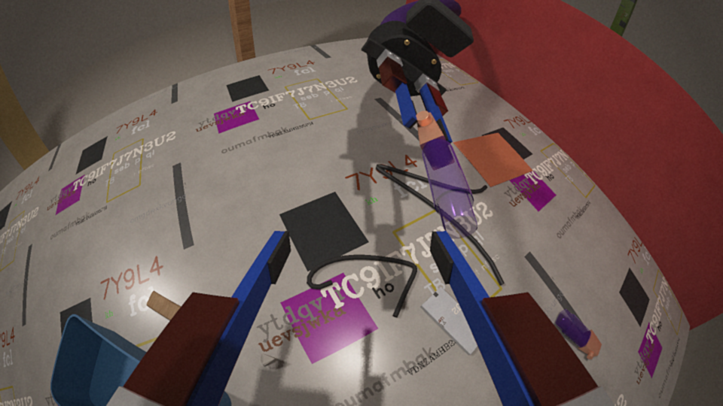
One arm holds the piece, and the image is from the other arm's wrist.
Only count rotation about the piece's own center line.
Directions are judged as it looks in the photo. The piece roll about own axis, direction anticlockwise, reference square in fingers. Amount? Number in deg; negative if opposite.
-27
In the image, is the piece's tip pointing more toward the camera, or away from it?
Toward
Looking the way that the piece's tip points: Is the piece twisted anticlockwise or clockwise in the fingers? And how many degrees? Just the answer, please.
27 degrees anticlockwise
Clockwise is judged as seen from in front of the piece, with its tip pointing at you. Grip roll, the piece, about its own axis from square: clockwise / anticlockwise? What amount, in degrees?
27 degrees clockwise
